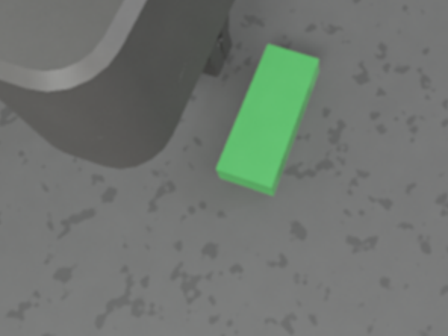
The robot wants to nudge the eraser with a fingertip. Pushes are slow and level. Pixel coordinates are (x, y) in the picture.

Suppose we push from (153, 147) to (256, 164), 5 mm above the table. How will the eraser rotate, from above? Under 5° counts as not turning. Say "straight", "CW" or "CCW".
CCW

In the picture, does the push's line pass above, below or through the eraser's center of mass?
Below it

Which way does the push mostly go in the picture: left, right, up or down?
right
